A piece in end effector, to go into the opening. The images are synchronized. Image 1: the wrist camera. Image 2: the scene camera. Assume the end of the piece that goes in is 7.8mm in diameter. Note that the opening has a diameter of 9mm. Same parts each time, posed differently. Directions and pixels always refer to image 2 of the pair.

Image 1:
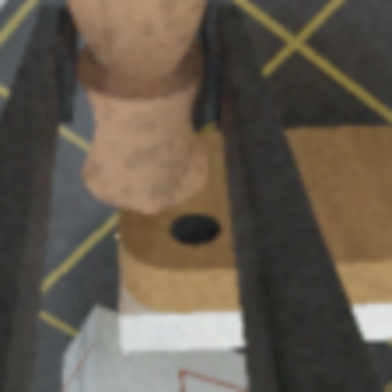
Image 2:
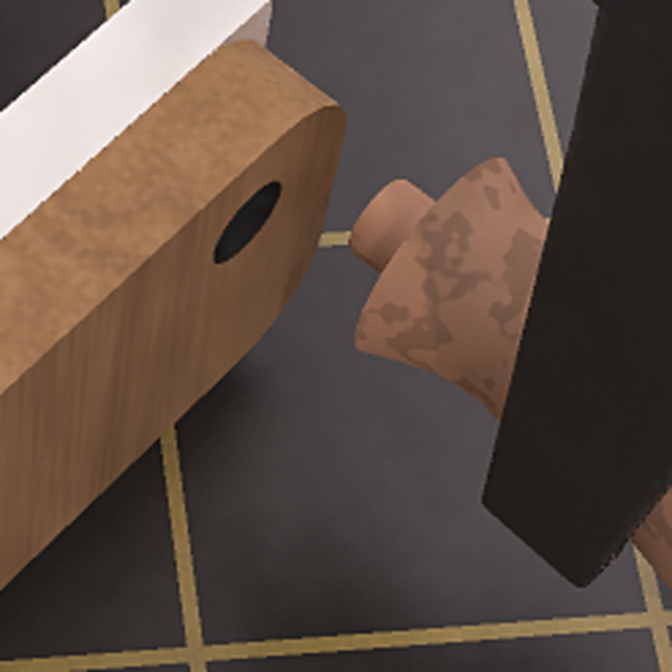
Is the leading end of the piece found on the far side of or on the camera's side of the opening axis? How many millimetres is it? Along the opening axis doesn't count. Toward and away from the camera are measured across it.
3.0 mm to the far side
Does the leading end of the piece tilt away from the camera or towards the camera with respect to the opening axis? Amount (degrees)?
2° away
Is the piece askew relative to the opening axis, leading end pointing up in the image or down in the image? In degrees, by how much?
1° down

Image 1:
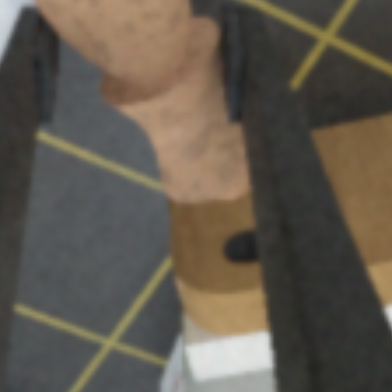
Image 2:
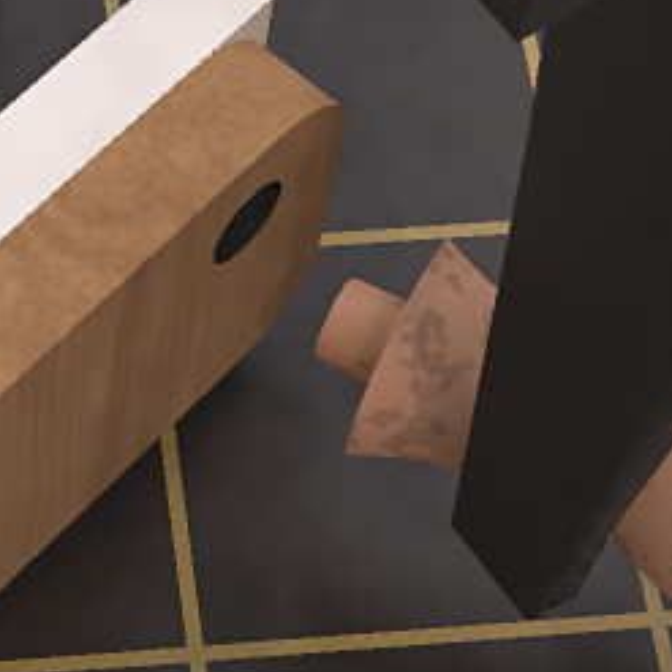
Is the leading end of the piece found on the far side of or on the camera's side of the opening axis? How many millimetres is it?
3.5 mm to the far side
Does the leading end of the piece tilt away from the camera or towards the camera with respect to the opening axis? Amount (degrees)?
7° towards
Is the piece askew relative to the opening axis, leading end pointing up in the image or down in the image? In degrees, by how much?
14° down

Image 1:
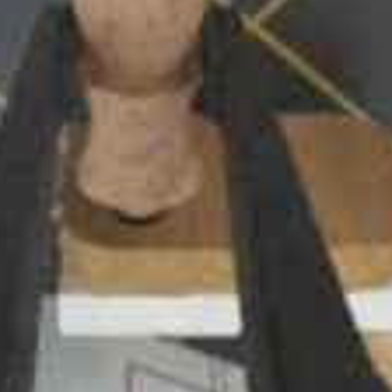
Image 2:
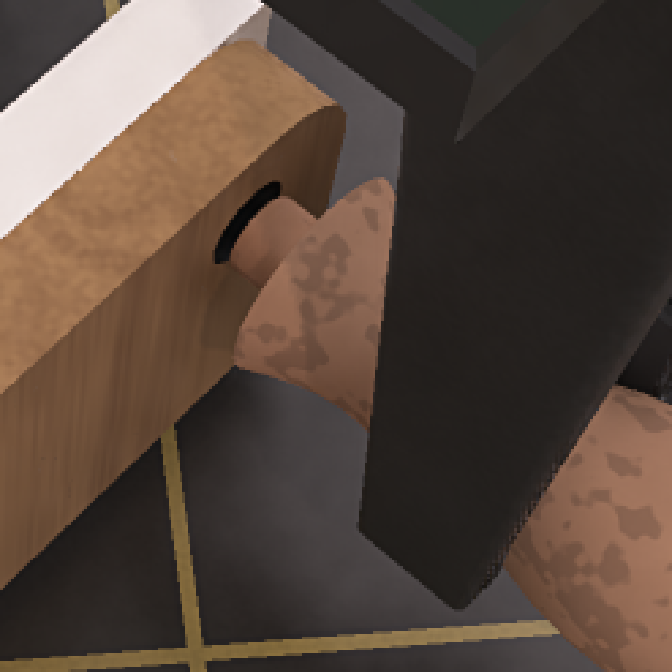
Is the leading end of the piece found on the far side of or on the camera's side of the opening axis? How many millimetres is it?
0.0 mm
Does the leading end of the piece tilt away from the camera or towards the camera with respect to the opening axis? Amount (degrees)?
0°
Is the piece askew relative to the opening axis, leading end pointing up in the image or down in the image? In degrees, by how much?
0°

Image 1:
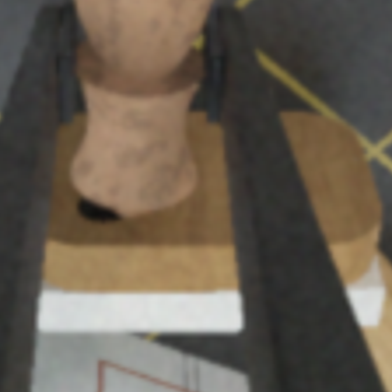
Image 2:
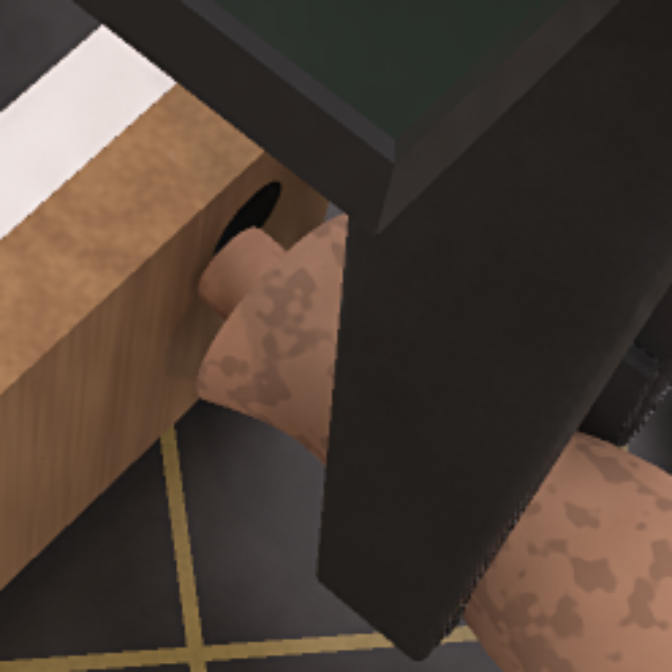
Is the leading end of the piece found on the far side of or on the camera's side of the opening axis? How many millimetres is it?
3.4 mm to the camera's side
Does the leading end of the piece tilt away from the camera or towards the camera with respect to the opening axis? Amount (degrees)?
1° away
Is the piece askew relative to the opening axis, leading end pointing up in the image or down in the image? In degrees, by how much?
2° up

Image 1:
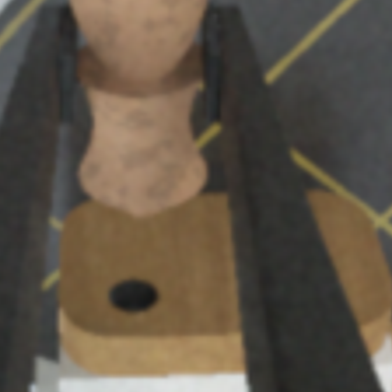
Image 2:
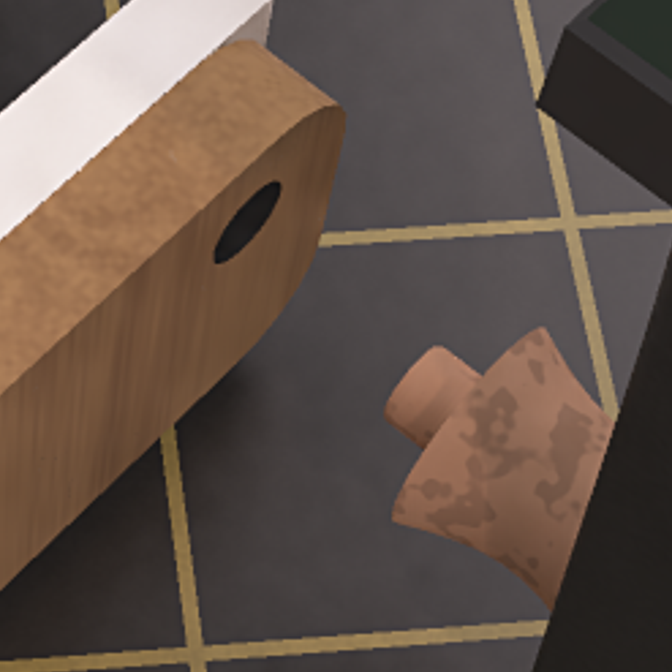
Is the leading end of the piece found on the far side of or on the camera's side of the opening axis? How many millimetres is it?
0.0 mm
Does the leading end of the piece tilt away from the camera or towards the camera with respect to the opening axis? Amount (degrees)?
0°
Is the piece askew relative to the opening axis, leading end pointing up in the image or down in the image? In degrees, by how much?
1° down
